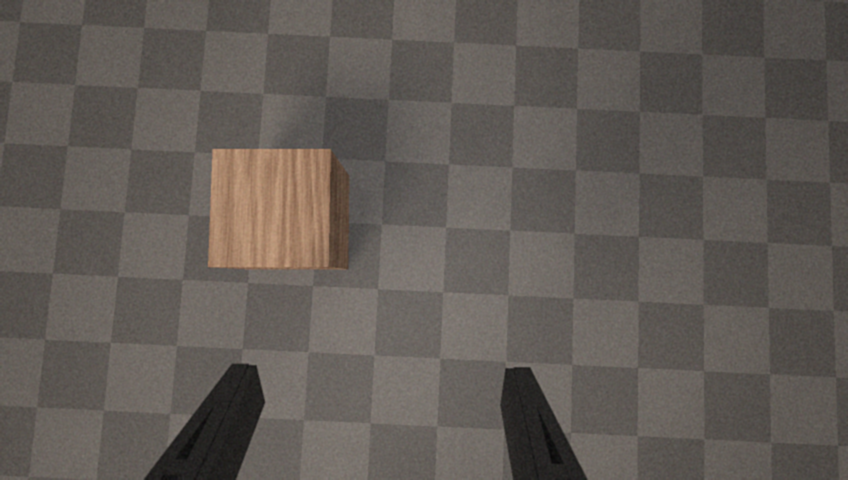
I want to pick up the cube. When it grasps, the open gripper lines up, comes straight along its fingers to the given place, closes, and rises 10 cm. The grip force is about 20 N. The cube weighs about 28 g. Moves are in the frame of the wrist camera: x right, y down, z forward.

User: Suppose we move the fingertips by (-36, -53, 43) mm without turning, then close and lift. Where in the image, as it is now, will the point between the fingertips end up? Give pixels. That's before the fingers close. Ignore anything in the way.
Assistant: (291, 196)

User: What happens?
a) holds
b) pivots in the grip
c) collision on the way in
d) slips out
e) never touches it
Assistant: a

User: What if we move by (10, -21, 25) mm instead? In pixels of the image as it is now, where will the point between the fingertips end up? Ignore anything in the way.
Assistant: (422, 291)

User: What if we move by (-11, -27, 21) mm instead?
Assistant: (351, 273)
